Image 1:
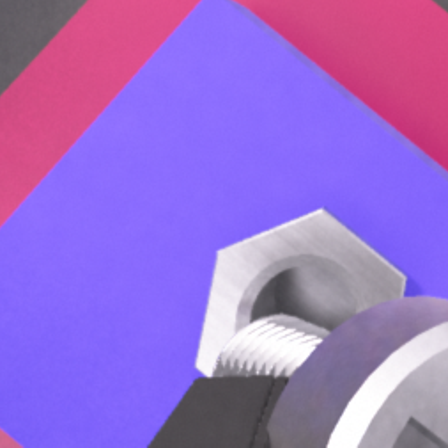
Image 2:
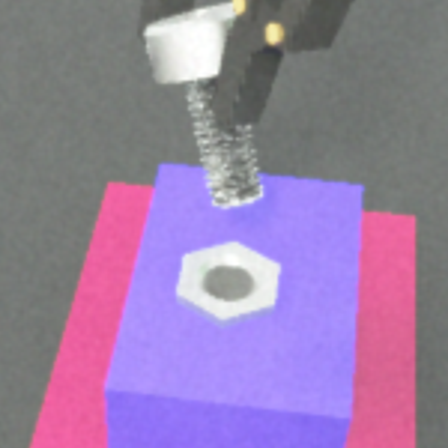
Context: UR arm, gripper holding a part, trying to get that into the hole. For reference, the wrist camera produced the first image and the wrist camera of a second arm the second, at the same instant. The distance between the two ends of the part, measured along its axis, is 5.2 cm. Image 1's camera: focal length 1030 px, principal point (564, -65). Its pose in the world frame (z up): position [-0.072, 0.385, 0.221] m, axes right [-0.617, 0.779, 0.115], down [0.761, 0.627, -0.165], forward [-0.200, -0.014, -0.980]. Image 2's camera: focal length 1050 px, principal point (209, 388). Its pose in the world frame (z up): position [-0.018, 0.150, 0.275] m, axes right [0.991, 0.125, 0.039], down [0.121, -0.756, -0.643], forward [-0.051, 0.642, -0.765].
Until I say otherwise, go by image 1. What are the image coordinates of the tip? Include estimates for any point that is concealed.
(268, 378)
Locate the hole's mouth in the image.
(301, 321)
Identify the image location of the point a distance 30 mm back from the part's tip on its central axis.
(369, 436)
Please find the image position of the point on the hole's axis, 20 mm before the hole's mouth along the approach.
(282, 350)
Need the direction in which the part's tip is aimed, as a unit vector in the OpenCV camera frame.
[-0.59, 0.14, 0.80]
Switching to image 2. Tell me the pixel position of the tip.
(237, 199)
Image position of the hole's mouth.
(229, 278)
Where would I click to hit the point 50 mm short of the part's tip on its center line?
(198, 22)
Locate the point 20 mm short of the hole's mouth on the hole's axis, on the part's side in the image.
(232, 229)
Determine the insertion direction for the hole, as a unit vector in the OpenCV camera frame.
[-0.04, 0.64, 0.76]
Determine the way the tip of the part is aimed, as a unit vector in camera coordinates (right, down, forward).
[0.22, 0.89, 0.41]
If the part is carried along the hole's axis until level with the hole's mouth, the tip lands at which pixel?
(231, 277)
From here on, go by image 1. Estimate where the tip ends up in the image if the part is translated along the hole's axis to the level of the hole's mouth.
(300, 328)
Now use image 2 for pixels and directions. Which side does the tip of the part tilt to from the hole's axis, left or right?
Right
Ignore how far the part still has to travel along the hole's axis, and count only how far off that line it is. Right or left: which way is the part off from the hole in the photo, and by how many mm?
Right, 1 mm
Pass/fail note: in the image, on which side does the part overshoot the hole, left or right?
Right
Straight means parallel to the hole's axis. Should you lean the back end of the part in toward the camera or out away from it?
toward
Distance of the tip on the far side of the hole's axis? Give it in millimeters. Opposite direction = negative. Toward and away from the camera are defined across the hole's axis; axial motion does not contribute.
0
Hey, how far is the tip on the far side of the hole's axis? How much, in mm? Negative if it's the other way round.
0
